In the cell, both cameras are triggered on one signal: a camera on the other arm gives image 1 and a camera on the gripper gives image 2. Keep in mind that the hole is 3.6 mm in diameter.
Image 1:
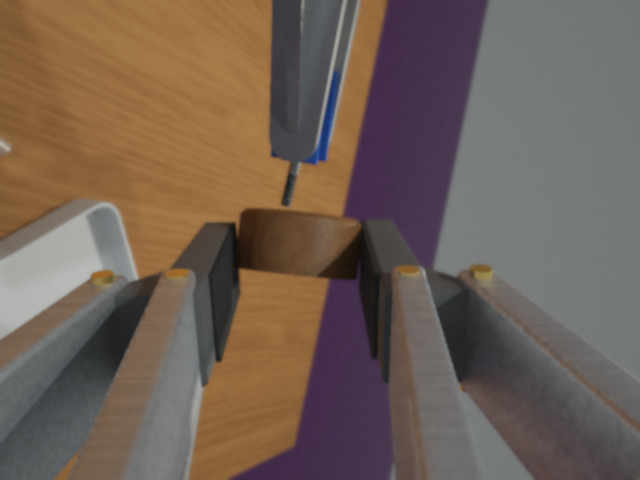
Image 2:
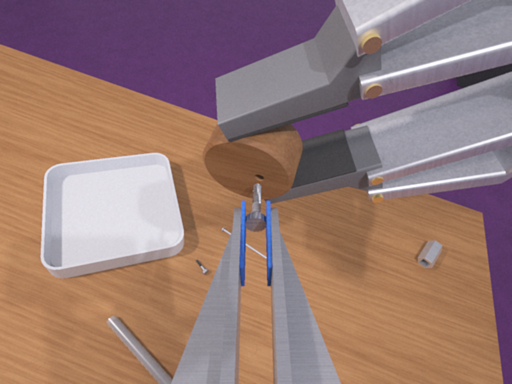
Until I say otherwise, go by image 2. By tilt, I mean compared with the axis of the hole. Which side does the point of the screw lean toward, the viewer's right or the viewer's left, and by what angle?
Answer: The viewer's left, 11.6°
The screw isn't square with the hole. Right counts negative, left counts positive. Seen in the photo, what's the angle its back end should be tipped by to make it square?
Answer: 11.6°
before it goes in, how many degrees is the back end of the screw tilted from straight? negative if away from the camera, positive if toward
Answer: +15.3°
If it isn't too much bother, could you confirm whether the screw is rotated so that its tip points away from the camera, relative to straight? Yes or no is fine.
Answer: Yes
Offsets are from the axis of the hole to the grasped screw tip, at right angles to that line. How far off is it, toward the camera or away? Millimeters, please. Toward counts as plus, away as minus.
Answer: -2.8 mm
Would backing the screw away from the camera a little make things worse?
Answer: Yes
